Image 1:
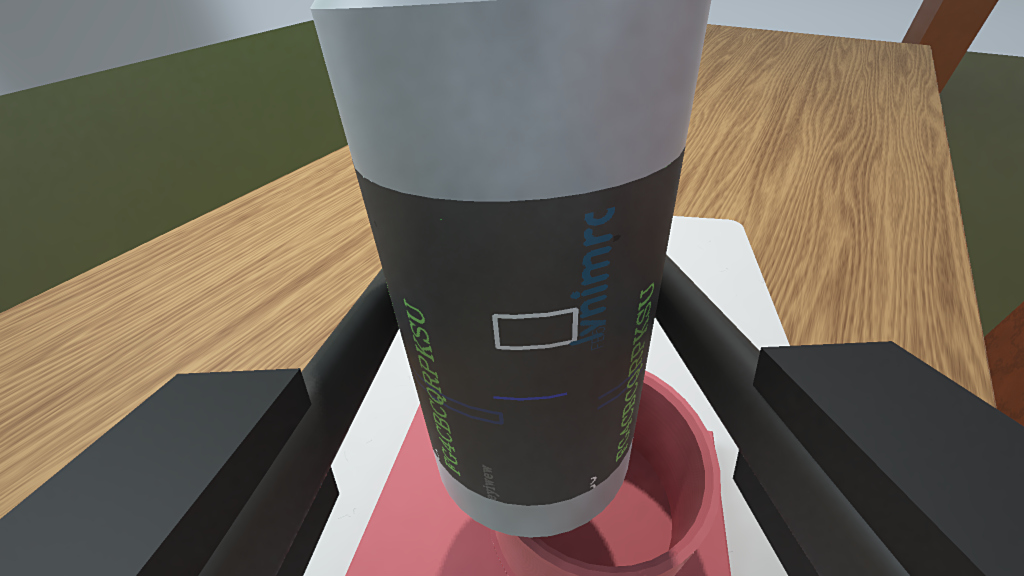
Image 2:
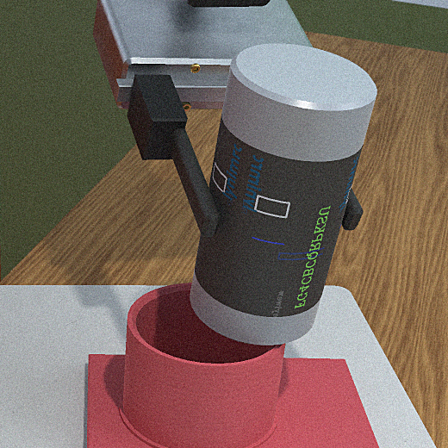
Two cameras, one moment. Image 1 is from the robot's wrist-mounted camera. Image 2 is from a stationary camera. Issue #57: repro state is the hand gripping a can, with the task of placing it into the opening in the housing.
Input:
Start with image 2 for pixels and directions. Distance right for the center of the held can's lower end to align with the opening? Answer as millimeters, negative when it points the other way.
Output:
-20.5
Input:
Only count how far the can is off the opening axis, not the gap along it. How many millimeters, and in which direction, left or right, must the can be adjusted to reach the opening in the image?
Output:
20.5 mm, left
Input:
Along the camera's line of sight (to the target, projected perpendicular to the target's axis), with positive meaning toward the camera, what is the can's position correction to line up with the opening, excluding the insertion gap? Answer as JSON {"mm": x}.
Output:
{"mm": 8.9}
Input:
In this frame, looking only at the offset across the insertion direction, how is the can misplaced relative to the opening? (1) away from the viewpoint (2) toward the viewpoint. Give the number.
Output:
1
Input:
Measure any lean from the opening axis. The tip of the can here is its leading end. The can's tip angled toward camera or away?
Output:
away
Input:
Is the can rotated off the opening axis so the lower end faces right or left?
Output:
left
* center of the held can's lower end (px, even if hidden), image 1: (531, 441)
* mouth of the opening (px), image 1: (598, 446)
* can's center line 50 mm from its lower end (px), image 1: (526, 323)
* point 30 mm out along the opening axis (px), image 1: (610, 396)
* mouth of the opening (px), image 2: (207, 321)
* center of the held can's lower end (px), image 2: (252, 307)
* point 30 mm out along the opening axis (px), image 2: (213, 266)
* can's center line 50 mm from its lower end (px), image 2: (271, 220)
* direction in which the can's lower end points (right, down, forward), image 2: [-0.16, 0.79, 0.59]
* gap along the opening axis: 5.2 mm
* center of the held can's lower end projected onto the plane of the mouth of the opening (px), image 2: (251, 317)
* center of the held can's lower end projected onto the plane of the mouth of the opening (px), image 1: (531, 449)
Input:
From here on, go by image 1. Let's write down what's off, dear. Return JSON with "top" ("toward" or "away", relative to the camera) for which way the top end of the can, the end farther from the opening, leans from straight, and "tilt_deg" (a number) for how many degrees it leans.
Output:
{"top": "away", "tilt_deg": 7}
